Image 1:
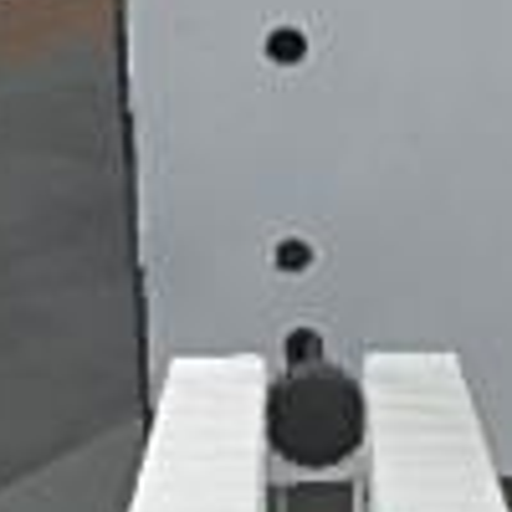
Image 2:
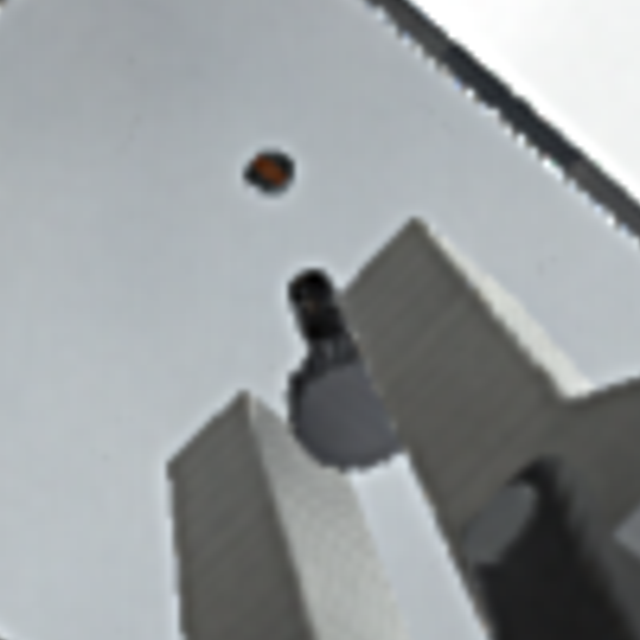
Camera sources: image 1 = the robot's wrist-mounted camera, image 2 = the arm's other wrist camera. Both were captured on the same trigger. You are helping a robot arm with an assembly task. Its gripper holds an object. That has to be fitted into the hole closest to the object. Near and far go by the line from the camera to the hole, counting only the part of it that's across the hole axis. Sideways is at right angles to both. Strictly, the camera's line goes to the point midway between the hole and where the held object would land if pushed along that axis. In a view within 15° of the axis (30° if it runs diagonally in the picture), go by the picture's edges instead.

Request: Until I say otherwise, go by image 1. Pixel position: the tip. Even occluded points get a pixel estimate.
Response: (303, 344)

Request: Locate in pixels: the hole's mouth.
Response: (292, 257)

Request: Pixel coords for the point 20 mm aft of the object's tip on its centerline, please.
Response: (315, 419)

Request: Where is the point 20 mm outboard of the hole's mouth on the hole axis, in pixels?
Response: (292, 317)

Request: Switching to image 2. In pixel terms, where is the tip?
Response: (309, 288)

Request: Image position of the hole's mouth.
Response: (270, 174)

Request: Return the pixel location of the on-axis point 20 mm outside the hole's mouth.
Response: (311, 256)

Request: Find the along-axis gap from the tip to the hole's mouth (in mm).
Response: 26.0 mm

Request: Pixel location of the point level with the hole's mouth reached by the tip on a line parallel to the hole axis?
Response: (256, 177)

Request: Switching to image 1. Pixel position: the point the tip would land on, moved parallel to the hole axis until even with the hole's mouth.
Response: (302, 263)
